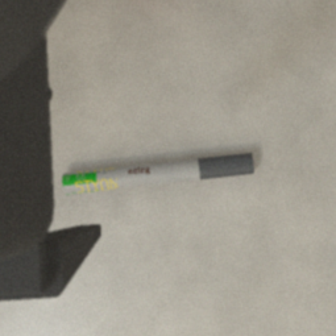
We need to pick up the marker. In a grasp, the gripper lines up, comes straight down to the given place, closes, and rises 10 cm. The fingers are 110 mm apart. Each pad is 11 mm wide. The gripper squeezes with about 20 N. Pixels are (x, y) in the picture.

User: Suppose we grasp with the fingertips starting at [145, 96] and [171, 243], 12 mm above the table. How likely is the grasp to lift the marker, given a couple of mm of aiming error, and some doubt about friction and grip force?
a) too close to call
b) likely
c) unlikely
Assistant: a
